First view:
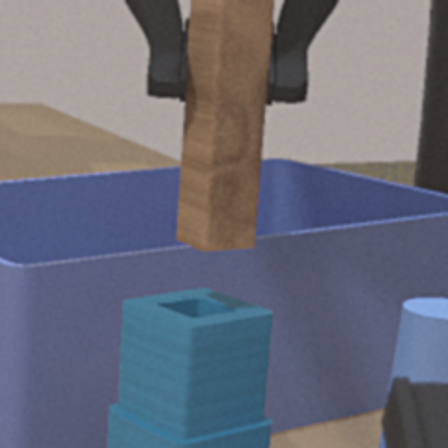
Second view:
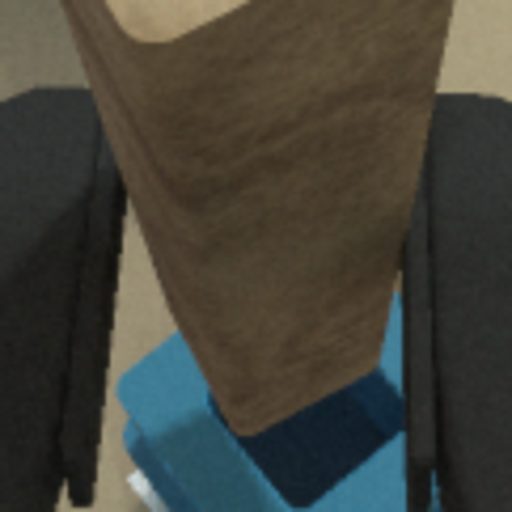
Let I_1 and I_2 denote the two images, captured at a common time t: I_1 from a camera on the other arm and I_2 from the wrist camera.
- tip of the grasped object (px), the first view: (215, 243)
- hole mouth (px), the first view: (197, 306)
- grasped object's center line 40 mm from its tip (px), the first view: (228, 48)
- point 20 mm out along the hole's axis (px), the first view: (203, 216)
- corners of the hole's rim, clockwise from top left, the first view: (155, 303), (201, 296), (240, 310), (193, 318)
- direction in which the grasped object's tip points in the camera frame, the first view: [-0.03, 0.93, 0.36]
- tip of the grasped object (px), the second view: (273, 330)
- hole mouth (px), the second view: (308, 406)
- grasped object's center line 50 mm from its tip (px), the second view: (253, 116)
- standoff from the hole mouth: 15.1 mm
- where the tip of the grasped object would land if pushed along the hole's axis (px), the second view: (277, 367)
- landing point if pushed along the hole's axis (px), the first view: (210, 311)

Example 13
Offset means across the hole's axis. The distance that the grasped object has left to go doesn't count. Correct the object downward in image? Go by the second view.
Yes

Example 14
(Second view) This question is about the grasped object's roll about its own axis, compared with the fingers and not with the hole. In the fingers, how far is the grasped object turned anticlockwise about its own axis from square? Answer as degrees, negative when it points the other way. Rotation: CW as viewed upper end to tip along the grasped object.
29

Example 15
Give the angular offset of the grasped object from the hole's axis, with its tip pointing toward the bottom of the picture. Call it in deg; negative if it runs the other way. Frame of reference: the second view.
0

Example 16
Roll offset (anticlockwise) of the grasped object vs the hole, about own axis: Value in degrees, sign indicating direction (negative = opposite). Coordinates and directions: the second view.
-11

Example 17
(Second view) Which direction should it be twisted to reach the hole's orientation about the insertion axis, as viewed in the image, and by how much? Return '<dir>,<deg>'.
counterclockwise,11
